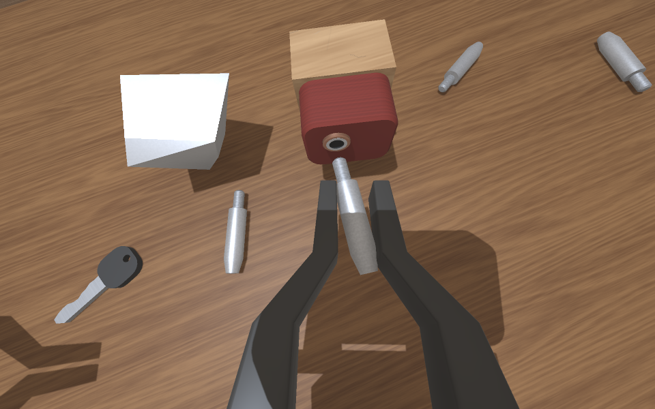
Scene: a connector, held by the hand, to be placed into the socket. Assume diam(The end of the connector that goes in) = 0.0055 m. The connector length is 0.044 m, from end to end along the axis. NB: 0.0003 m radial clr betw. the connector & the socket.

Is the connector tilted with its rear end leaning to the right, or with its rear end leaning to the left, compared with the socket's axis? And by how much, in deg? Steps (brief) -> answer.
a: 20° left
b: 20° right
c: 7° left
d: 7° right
Leading end at [338, 159]
30 mm back along its center line: [358, 233]
If it were straight, that would be at [347, 234]
The difference has a component of 11.1 px to the right
At about 2.83 px/mm, that's 11.1 / 2.83 = 3.9 mm
Its rear end leans asin(3.9 / 30) = 7° that way, so its leading end points to the left
Final answer: d

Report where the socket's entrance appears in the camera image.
[336, 144]

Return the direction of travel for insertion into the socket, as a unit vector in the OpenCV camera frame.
[-0.09, -0.94, 0.33]

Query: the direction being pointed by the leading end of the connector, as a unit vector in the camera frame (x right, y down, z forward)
[-0.22, -0.93, 0.31]

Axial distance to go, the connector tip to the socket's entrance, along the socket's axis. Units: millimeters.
7.1 mm

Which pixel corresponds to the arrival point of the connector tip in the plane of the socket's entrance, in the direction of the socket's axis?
[336, 144]
